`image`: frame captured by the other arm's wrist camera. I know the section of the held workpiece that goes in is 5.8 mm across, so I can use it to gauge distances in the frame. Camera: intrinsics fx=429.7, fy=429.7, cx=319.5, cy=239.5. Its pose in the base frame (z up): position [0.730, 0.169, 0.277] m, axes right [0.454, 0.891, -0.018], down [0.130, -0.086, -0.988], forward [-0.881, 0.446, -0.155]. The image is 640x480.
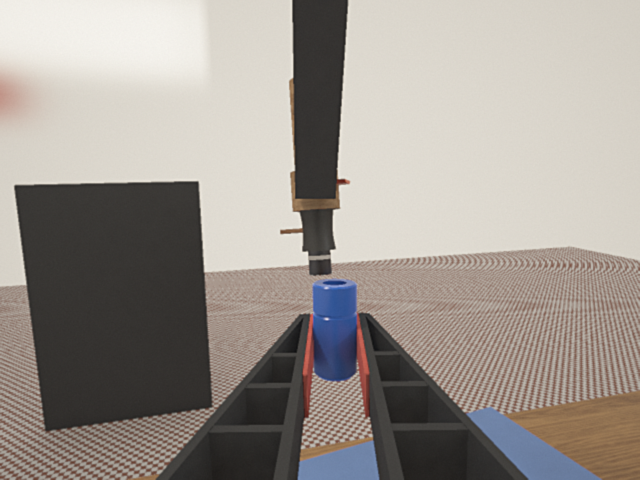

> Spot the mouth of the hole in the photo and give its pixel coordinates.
[334, 282]
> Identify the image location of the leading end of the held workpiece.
[320, 274]
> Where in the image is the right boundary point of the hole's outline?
[346, 282]
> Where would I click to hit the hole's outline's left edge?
[322, 282]
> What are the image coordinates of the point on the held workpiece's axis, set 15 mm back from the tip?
[316, 215]
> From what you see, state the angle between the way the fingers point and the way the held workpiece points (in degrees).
20°
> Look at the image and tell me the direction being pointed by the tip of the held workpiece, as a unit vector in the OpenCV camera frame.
[0.07, 1.00, 0.01]
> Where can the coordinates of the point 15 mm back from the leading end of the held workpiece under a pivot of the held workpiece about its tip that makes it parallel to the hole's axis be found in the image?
[320, 214]
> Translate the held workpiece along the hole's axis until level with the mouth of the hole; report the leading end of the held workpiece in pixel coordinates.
[320, 283]
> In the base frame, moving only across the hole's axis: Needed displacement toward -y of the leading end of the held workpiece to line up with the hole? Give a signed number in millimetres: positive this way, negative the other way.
-3
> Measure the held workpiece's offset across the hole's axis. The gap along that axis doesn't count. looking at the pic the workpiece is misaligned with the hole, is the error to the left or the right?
to the left
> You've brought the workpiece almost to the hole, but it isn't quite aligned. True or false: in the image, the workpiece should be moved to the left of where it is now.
False
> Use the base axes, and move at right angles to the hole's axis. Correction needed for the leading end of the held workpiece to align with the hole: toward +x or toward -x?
+x
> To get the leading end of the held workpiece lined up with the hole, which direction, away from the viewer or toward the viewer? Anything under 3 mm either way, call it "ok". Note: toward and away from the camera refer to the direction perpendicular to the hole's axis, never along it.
ok
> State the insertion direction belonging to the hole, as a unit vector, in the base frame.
[0.04, -0.03, -1.00]
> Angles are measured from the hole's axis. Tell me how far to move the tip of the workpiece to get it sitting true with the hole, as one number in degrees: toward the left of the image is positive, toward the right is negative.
3°
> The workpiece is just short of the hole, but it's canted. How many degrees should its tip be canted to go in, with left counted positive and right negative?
+3°
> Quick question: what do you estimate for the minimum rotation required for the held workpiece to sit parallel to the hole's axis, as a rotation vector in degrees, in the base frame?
[0, 6, 0]
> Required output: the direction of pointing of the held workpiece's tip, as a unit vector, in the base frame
[0.15, -0.02, -0.99]
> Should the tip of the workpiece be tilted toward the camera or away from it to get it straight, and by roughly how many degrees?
Away from the camera, 5°
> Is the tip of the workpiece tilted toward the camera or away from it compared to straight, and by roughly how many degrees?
Toward the camera, 5°
